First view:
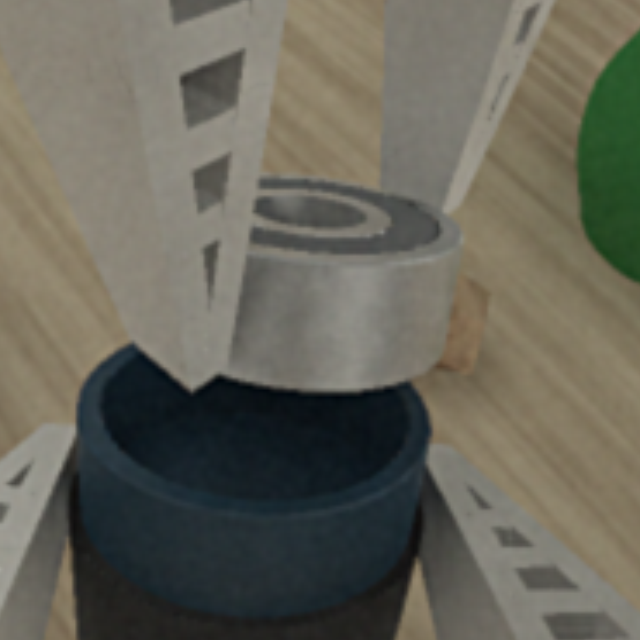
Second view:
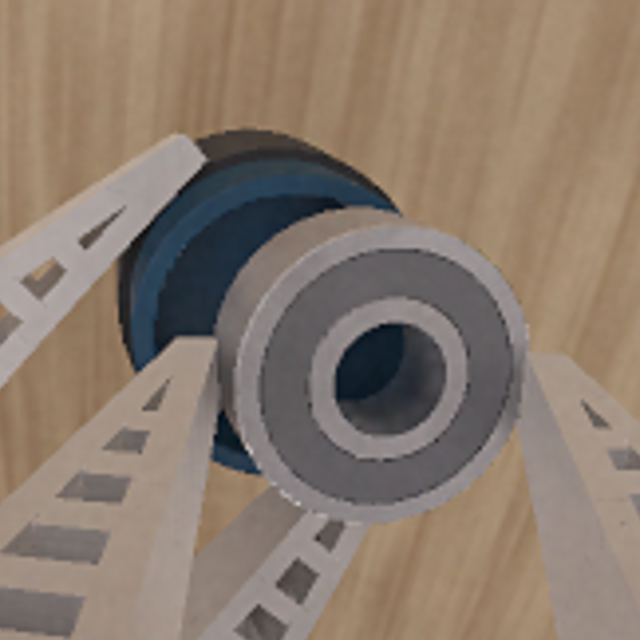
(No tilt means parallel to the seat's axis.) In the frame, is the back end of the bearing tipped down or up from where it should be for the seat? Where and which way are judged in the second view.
up
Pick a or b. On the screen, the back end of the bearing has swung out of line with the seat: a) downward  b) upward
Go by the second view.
b
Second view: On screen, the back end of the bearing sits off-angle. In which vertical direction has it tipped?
Up
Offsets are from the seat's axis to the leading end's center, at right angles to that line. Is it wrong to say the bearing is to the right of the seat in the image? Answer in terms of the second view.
No
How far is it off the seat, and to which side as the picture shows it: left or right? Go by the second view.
5.5 mm to the right
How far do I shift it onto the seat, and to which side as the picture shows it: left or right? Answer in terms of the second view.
5.5 mm to the left
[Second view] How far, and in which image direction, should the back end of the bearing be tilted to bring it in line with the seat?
4° to the left
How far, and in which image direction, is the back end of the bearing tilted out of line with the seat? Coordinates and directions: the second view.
4° to the right
